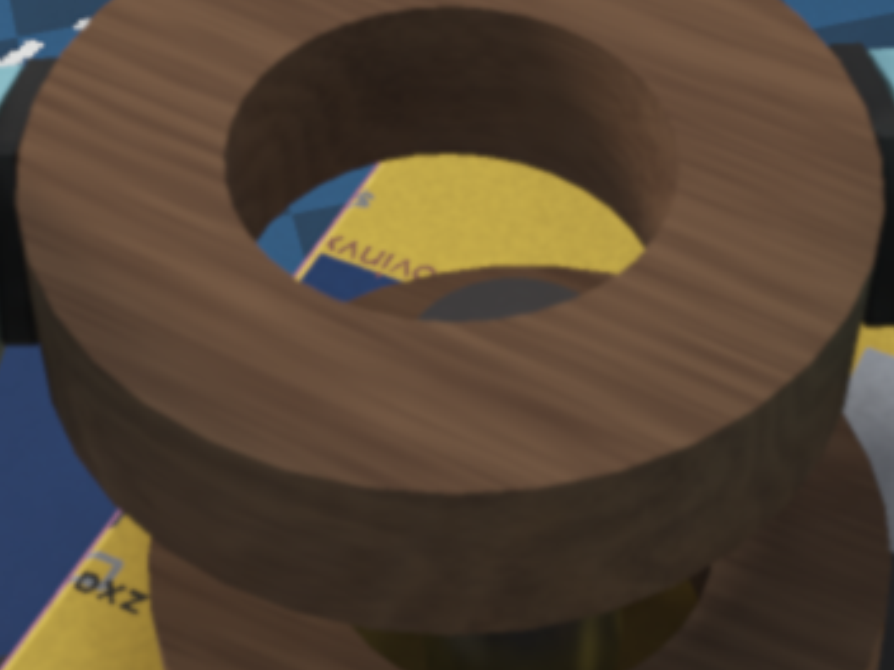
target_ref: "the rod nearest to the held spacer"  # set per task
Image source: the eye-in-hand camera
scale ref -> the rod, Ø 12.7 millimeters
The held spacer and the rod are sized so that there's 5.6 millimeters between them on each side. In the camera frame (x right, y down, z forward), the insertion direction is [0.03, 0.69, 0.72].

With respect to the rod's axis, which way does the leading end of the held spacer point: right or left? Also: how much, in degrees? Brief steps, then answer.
Leading end at (449, 302)
10 mm back along its center line: (451, 175)
If it were straight, that would be at (441, 175)
The difference has a component of 10.0 px right
At about 18.84 px/mm, that's 10.0 / 18.84 = 0.5 mm
Its tail end leans asin(0.5 / 10) = 3° that way, so its leading end points left
Answer: Left, 3 deg
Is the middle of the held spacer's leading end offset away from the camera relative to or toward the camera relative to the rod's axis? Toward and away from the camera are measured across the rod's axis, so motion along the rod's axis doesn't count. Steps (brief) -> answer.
Leading end at (449, 302), rod at (512, 359)
Gap along the axis ≈ 3.1 mm
Pushed straight on, it lands at (452, 340)
Its miss has a component of 22.8 px away from the camera
Scale that way ≈ 13.24 px/mm
Offset = 22.8 / 13.24 = 1.7 mm
Answer: Away
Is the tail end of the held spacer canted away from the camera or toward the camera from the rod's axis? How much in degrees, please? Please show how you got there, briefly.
If it were straight, the held spacer would be seen about 43° from end-on
It's seen about 43° from end-on
Its tail end leans 43 - 43 = 0°
Answer: 0 deg
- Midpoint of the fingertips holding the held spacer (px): (448, 142)
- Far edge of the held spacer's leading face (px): (439, 37)
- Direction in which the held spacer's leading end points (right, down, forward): [-0.03, 0.70, 0.72]
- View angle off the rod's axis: 41 deg
